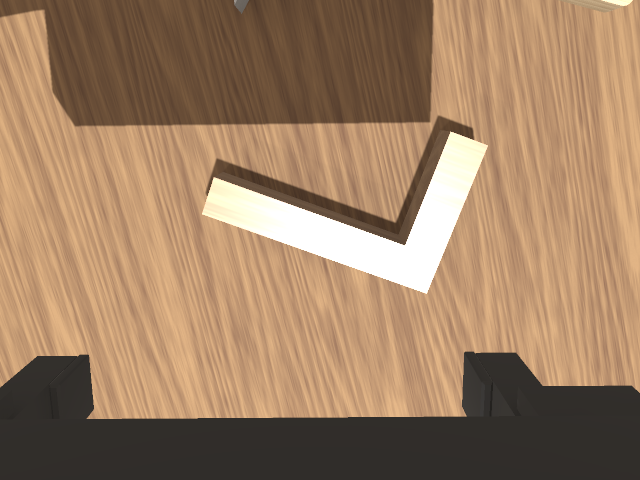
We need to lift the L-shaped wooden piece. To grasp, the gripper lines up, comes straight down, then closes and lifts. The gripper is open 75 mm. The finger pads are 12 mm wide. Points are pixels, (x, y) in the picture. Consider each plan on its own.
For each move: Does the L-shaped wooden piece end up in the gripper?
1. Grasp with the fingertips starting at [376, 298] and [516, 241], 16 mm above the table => No.
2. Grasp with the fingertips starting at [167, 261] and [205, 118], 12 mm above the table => No.
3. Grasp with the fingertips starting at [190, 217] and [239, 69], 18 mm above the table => No.
